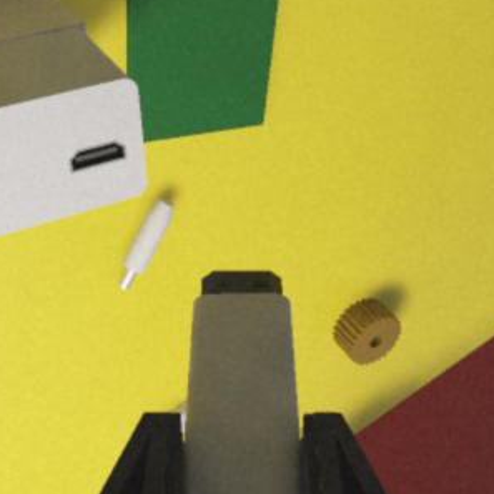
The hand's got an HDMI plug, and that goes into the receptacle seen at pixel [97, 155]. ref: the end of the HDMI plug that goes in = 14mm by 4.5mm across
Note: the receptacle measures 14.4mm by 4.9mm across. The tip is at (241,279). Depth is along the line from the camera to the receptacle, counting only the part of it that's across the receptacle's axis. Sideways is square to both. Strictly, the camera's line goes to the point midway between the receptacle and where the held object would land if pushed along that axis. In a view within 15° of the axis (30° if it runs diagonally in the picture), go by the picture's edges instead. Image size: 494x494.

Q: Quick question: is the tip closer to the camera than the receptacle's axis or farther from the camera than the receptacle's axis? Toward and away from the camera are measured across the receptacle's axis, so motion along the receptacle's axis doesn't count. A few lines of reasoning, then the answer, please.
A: Tip at (241,279), receptacle at (97,155)
Gap along the axis ≈ 80.1 mm
Pushed straight in, it lands at (87,101)
Its miss has a component of 48.1 px closer to the camera
Scale that way ≈ 3.56 px/mm
Offset = 48.1 / 3.56 = 13.5 mm
So: closer
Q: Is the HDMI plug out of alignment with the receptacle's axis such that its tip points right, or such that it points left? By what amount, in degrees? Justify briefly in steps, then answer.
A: Tip at (241,279)
30 mm back along its center line: (241,407)
If it were straight, that would be at (336,388)
The difference has a component of 84.5 px left
At about 6.76 px/mm, that's 84.5 / 6.76 = 12.5 mm
Its back end leans asin(12.5 / 30) = 25° that way, so its tip points right
So: right, 25°
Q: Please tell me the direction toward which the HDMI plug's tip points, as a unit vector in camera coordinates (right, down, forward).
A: [0.03, -0.68, 0.73]
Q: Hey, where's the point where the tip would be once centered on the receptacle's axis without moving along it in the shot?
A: (244,341)
